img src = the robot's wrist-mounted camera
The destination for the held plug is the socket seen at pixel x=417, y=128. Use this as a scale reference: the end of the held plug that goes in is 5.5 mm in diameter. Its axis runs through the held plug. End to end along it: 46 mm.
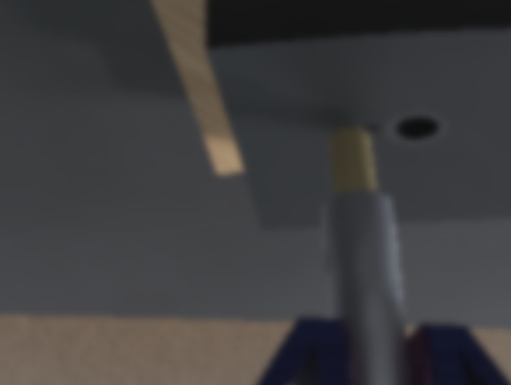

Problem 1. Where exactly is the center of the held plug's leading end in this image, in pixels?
(348, 134)
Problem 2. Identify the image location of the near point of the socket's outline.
(416, 116)
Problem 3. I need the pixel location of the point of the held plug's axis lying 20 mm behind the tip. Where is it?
(363, 271)
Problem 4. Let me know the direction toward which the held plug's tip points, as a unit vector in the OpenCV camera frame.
[0.02, -0.95, 0.30]
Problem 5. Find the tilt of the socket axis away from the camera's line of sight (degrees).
59
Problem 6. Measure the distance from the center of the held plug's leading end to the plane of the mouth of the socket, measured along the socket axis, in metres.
0.002
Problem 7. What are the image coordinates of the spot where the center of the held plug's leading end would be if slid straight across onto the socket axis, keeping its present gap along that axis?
(418, 137)
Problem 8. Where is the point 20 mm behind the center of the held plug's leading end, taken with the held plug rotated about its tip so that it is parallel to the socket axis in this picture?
(358, 272)
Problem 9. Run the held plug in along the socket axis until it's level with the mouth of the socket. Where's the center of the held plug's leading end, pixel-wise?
(347, 124)
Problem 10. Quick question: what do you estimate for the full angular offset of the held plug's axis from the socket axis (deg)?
2
